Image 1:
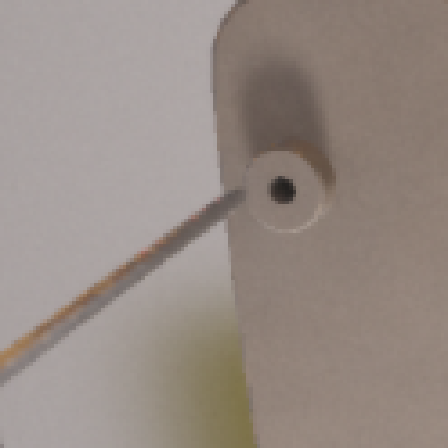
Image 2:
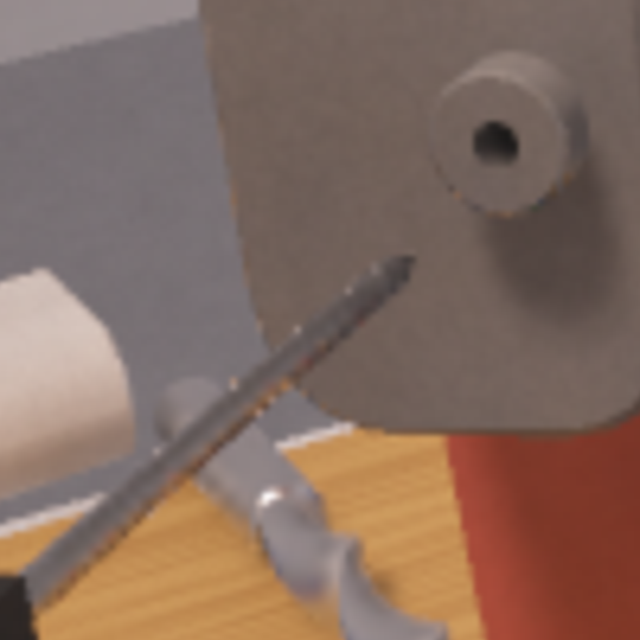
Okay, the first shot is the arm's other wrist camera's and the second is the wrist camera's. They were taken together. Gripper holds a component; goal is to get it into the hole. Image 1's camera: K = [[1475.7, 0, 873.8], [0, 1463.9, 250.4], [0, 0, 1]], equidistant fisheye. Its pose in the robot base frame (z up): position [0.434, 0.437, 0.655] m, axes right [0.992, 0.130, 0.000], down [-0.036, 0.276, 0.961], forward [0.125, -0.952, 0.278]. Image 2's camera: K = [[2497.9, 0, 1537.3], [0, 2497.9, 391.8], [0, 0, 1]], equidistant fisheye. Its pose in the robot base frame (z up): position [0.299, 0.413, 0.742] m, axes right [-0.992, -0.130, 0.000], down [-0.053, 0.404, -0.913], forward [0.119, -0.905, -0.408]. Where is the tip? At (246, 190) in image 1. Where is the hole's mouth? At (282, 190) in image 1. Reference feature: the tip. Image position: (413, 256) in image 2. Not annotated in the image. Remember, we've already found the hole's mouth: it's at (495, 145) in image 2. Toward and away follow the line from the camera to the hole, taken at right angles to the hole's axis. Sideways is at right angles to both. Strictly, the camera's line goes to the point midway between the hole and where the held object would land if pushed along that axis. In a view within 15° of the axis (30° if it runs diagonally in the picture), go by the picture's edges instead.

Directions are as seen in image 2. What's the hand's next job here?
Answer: Swing the component's rear end 3° toward the bottom of the picture, pivoting on its tip. Move the component 1 mm to the right and 3 mm toward the top of the picture. Then slide it straight in.
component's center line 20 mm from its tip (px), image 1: (160, 251)
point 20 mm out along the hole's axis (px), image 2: (373, 253)
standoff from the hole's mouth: 12 mm
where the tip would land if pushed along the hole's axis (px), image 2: (485, 189)
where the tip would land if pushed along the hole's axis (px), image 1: (289, 164)

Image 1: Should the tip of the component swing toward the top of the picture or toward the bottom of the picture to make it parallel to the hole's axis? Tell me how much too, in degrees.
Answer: down, 2°

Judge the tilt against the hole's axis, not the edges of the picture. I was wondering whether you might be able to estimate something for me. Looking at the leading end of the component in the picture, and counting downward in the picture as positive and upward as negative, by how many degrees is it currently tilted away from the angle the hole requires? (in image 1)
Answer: -2°
